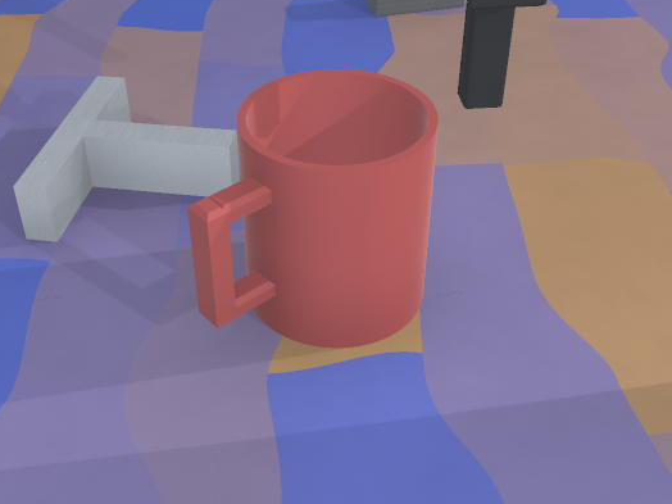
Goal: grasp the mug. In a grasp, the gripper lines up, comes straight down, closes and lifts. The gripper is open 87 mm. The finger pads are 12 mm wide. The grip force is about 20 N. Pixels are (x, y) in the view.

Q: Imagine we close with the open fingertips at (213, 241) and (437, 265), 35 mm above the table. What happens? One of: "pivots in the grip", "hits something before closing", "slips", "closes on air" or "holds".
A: holds
